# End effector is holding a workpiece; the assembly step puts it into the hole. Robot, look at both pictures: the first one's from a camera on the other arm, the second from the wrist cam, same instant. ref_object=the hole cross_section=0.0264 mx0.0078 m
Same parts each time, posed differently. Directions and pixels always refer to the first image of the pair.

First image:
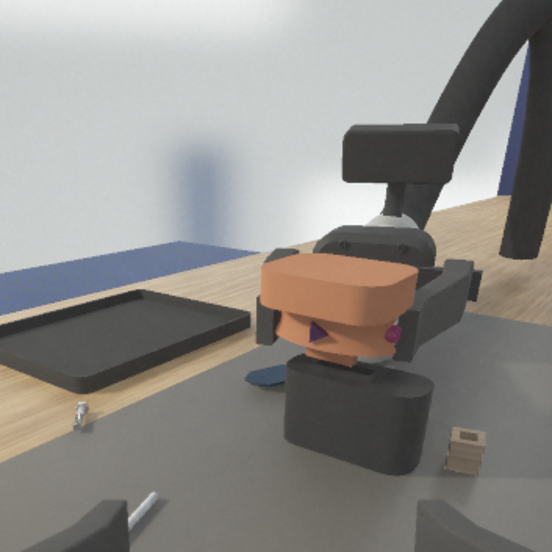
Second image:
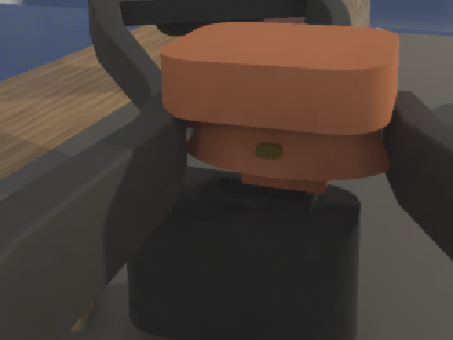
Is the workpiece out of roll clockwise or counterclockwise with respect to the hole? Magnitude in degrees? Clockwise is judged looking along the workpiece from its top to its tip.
1 degree clockwise
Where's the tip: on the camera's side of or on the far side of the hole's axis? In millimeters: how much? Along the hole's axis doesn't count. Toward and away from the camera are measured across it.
2.5 mm to the far side
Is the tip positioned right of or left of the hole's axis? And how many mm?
6.7 mm left
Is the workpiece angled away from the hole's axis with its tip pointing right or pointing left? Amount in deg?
0 degrees
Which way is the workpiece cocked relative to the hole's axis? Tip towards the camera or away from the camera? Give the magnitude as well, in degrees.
1 degree away
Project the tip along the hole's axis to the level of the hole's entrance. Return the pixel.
[330, 363]

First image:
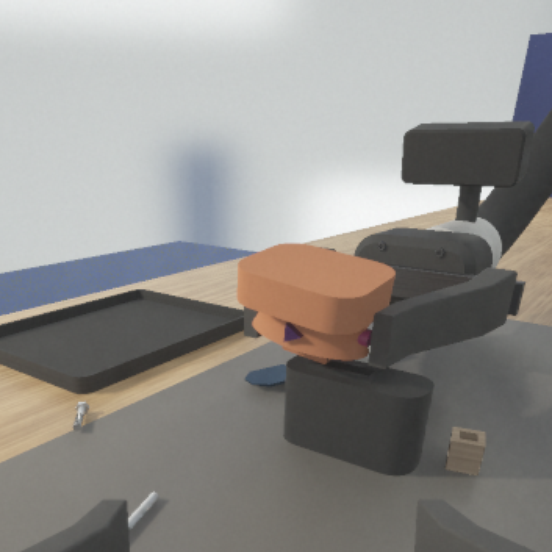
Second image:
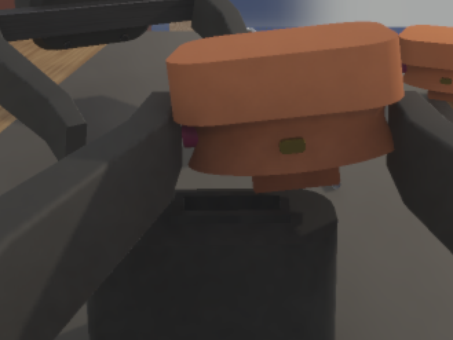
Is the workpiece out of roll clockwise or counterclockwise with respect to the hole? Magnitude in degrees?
1 degree clockwise
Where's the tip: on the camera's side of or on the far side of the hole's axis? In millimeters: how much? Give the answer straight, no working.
4.5 mm to the far side
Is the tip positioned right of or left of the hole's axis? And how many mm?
17.8 mm left
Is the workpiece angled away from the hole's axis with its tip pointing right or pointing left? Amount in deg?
3 degrees left
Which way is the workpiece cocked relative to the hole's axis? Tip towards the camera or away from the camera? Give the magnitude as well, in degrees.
8 degrees away
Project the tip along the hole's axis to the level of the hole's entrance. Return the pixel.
[306, 360]

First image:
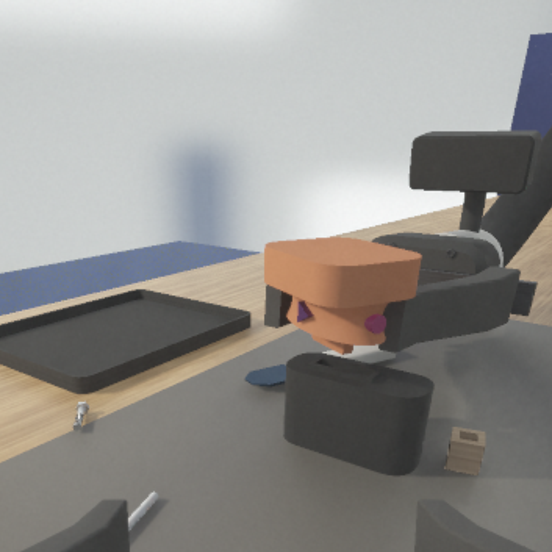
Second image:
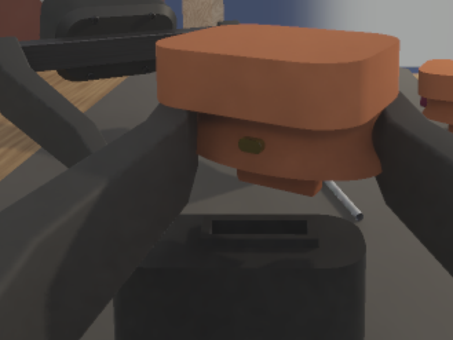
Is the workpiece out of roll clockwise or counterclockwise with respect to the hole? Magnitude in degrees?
28 degrees clockwise
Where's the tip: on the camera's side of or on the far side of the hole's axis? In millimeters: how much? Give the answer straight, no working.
1.7 mm to the camera's side
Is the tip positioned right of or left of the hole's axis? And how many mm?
6.7 mm left
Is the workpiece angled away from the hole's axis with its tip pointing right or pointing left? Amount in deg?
0 degrees
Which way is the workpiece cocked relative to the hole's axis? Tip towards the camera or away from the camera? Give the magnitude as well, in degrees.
0 degrees
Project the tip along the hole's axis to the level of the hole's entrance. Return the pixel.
[329, 367]
